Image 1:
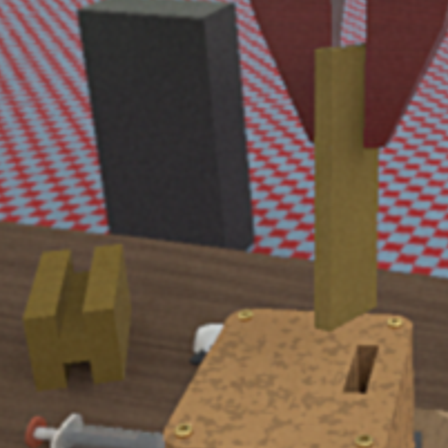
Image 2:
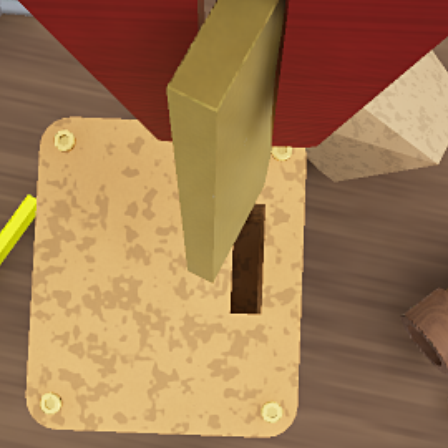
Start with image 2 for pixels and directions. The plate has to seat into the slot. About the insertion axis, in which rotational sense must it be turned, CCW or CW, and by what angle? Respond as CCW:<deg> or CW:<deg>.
CCW:24.7

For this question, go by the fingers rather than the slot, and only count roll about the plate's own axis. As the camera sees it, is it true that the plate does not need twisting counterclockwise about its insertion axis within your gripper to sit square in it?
No

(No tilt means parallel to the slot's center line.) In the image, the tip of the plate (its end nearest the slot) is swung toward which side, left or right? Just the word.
left

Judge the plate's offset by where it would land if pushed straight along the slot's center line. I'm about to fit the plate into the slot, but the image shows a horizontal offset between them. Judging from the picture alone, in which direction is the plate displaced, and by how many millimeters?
Left, 4.6 mm.

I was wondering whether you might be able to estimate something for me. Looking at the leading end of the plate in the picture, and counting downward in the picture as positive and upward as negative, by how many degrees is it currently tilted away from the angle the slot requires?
+9.1°

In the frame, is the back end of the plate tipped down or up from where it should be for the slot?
up

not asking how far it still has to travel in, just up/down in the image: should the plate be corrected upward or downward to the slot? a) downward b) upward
a

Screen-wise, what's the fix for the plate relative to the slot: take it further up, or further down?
Take it further down on the screen.

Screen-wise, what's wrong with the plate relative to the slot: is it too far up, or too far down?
It's too far up on the screen.
